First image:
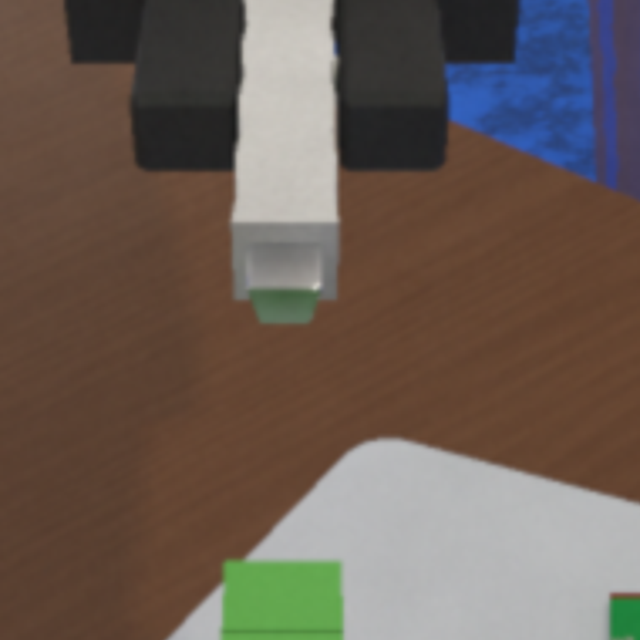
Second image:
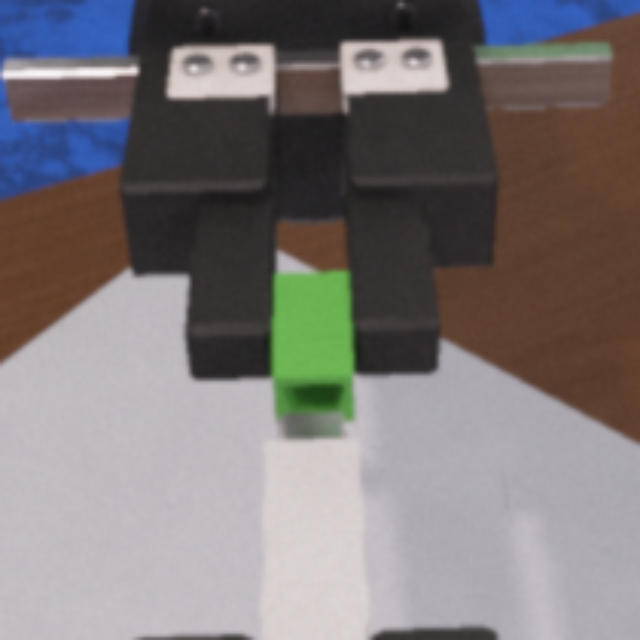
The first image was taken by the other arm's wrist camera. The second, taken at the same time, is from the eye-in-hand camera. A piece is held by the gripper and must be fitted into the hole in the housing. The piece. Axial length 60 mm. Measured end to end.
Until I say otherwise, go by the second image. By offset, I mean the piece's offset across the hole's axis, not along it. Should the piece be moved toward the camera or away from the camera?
away from the camera
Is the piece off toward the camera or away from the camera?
toward the camera
